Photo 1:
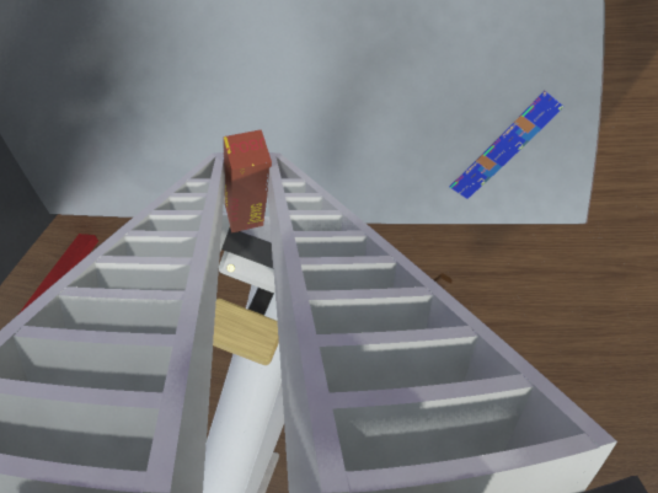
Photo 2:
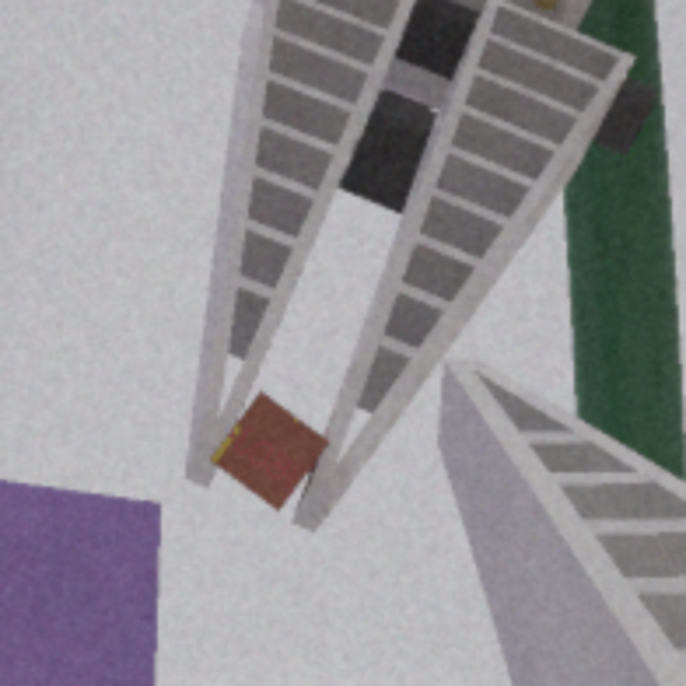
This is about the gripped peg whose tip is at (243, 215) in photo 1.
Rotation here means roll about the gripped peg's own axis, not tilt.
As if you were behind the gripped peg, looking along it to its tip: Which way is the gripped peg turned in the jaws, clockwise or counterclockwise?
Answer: counterclockwise

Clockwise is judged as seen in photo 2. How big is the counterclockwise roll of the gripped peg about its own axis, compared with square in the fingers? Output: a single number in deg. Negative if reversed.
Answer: -14

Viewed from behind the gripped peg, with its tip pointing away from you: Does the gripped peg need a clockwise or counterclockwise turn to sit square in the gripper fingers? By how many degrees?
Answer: 14° clockwise
